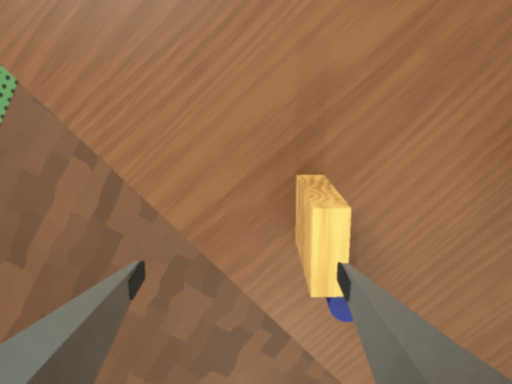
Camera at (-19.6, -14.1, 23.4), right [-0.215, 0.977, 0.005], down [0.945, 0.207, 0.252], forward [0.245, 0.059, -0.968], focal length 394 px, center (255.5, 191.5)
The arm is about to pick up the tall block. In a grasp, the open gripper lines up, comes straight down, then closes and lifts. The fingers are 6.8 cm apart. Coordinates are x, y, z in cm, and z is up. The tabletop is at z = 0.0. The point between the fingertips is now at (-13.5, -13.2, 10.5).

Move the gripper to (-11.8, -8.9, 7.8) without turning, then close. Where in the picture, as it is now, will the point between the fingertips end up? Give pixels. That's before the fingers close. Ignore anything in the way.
(331, 295)

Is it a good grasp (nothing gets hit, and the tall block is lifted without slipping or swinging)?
No
